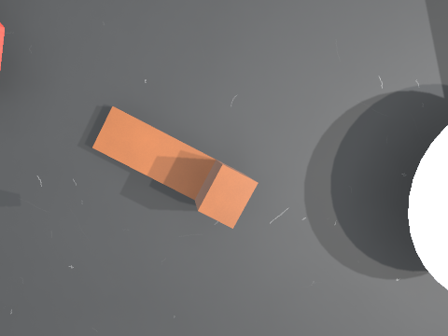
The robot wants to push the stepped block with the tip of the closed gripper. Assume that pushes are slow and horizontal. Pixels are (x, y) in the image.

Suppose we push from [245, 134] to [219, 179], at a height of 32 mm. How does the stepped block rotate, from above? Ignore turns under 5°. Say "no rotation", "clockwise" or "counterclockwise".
clockwise
